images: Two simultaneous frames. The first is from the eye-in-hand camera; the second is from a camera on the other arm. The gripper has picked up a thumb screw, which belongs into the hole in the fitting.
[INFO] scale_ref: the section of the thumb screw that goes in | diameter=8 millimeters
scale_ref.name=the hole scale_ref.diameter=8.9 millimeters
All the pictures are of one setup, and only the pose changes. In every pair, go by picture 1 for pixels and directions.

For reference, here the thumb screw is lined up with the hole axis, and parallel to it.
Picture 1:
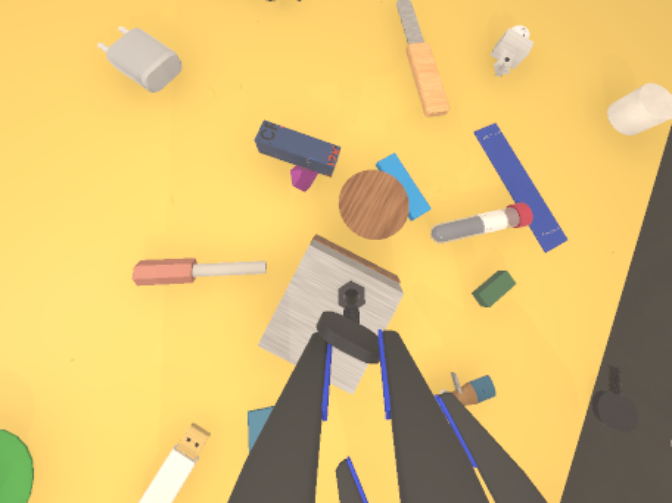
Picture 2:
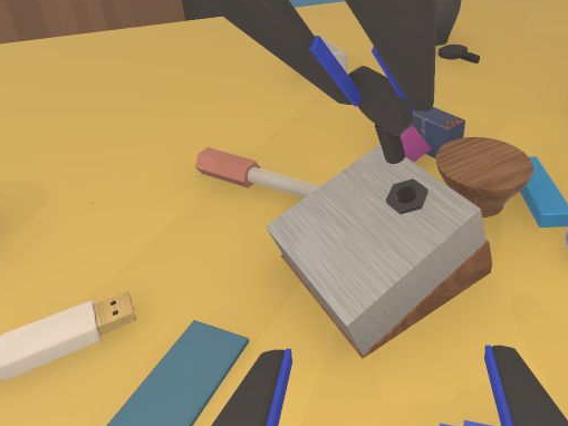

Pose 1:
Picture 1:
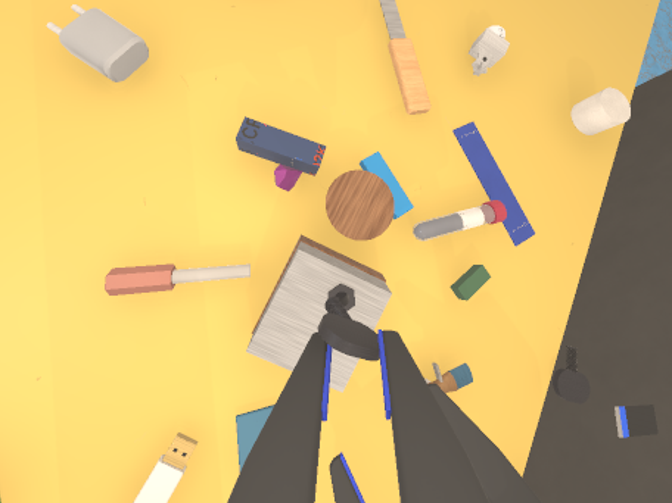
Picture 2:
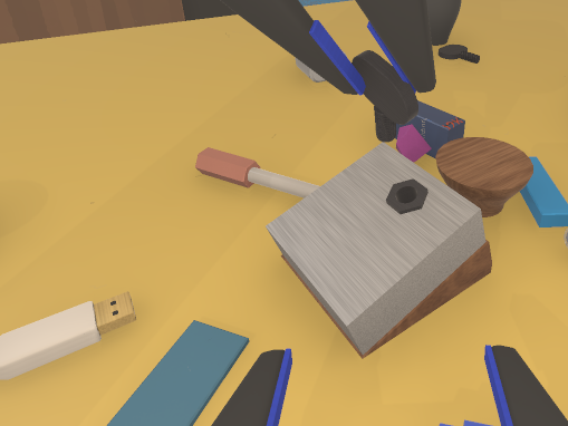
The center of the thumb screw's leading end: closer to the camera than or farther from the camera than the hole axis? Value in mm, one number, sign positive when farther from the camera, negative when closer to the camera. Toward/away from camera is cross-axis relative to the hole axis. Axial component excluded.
-9
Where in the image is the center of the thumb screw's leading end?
(332, 303)
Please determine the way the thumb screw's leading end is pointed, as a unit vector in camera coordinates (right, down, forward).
[-0.37, -0.15, 0.92]

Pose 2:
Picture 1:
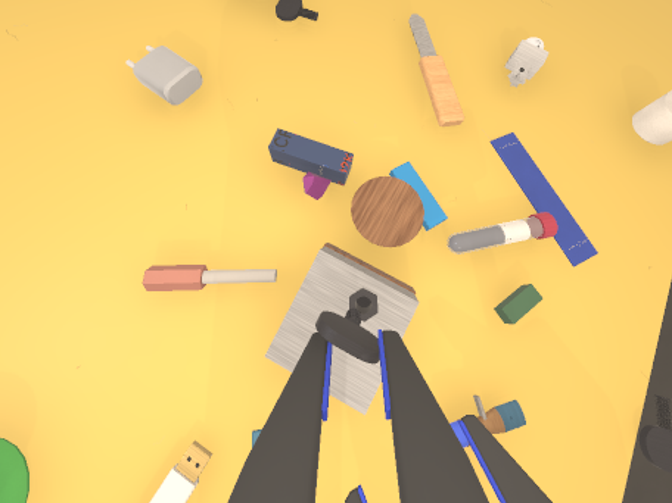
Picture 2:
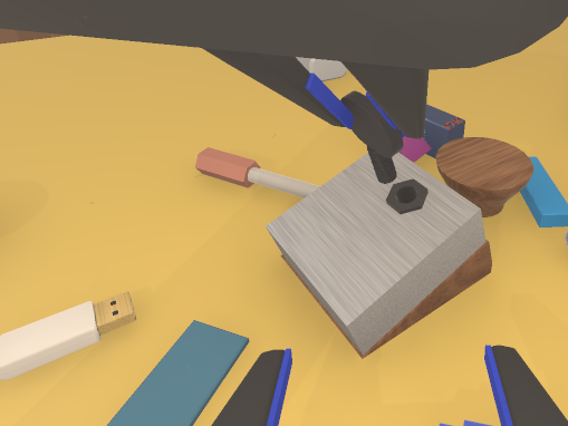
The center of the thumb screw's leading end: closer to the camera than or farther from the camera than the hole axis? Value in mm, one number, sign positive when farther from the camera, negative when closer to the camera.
3
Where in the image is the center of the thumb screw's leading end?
(353, 316)
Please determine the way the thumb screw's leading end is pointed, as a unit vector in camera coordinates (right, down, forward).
[0.05, 0.12, 0.99]

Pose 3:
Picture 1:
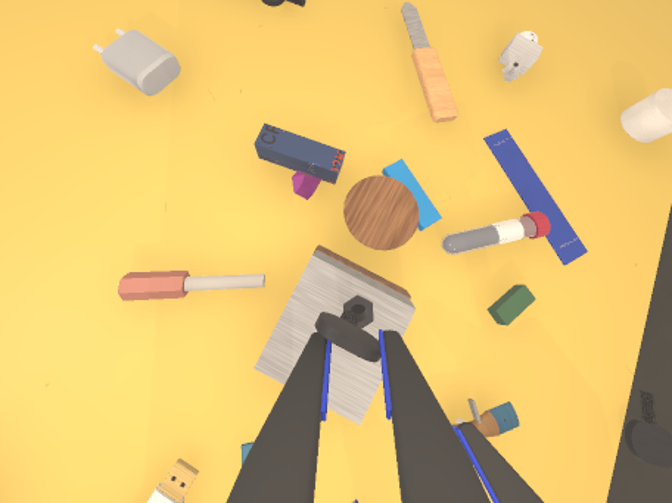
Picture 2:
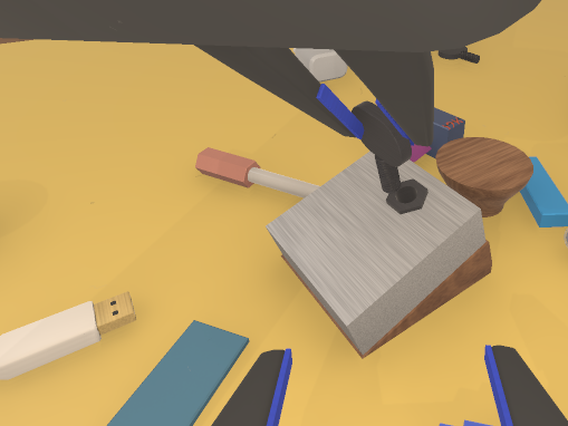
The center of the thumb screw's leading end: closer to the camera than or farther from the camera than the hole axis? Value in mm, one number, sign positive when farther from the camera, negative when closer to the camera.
1
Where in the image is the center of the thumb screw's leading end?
(348, 318)
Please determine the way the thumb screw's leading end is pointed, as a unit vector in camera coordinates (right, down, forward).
[-0.04, 0.16, 0.99]
